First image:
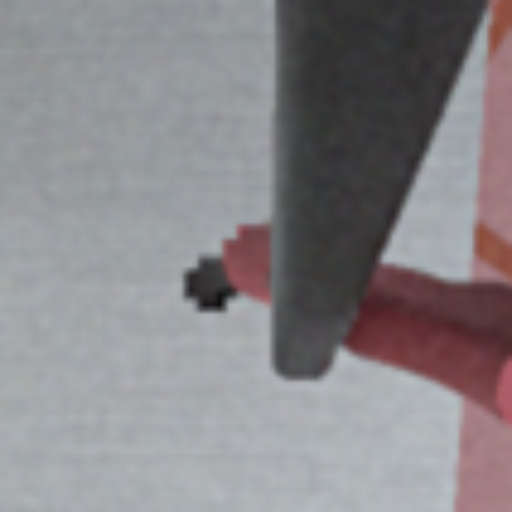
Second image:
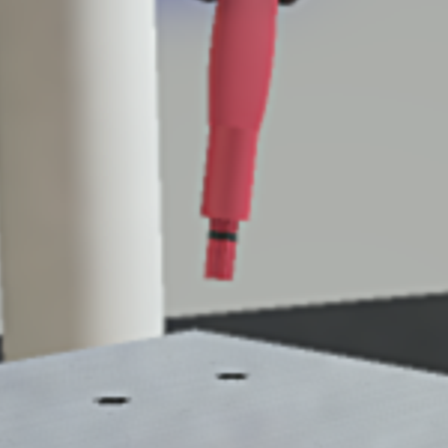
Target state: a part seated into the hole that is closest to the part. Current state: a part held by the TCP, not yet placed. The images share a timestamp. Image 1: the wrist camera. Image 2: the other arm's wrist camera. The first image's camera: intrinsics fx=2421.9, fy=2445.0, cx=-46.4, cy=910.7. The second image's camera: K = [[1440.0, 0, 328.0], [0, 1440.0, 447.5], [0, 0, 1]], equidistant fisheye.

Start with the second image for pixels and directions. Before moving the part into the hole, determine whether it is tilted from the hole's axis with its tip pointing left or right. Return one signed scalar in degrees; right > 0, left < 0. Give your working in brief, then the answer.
Tip at (218, 279)
30 mm back along its center line: (242, 50)
If it were straight, that would be at (218, 47)
The difference has a component of 24.6 px right
At about 7.82 px/mm, that's 24.6 / 7.82 = 3.1 mm
Its rear end leans asin(3.1 / 30) = 6° that way, so its tip points left
Final answer: -6
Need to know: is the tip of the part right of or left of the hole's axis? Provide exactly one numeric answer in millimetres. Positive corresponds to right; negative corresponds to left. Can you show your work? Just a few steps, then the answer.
Tip at (218, 279), hole at (231, 376)
Gap along the axis ≈ 12.1 mm
Pushed straight in, it lands at (218, 371)
Its miss has a component of 12.7 px left
Scale that way ≈ 7.7 px/mm
Offset = 12.7 / 7.7 = 1.6 mm
Final answer: -1.6
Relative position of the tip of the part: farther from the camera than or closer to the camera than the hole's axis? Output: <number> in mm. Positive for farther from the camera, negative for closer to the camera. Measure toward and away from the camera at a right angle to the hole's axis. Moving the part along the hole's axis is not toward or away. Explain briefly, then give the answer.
Tip at (218, 279), hole at (231, 376)
Gap along the axis ≈ 12.1 mm
Pushed straight in, it lands at (218, 371)
Its miss has a component of 5.3 px farther from the camera
Scale that way ≈ 1.56 px/mm
Offset = 5.3 / 1.56 = 3.4 mm
Final answer: +3.4
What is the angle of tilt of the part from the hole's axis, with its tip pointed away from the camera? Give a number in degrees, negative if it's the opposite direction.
-6
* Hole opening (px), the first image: (212, 284)
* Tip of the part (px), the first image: (246, 250)
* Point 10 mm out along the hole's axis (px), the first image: (225, 299)
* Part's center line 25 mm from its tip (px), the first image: (349, 289)
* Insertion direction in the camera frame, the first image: [0.00, -0.35, 0.94]
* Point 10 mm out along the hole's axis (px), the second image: (231, 299)
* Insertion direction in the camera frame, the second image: [-0.01, 0.97, 0.25]
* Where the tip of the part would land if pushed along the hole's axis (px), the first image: (228, 235)
